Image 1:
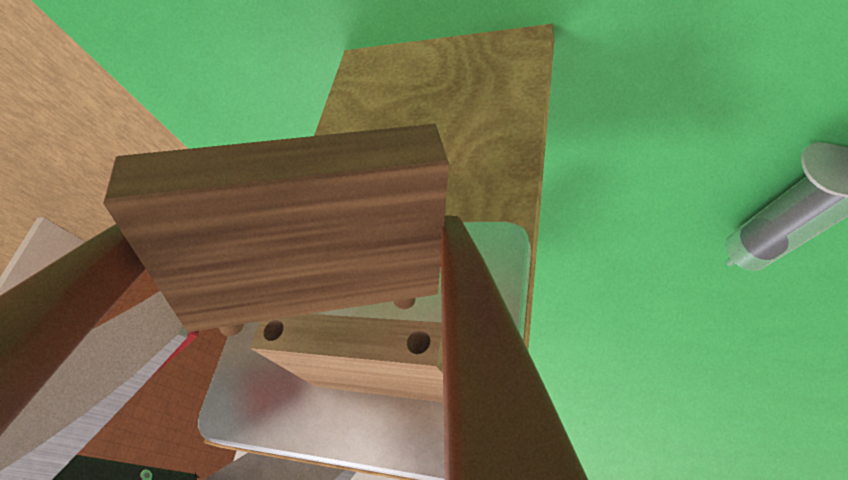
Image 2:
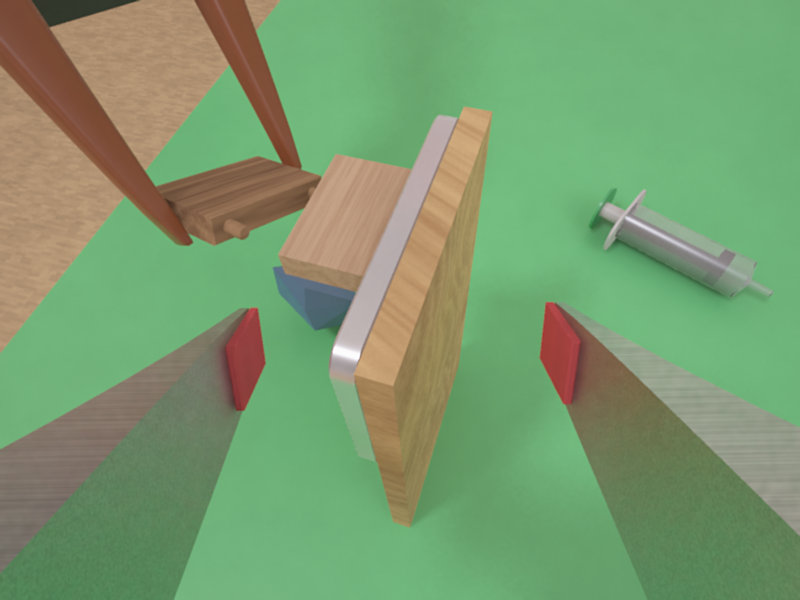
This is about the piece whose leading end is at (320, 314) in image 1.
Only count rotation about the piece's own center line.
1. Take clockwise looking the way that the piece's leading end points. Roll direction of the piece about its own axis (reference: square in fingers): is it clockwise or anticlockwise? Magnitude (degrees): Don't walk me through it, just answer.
anticlockwise, 13 degrees
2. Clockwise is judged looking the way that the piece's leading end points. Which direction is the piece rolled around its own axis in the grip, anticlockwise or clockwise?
anticlockwise
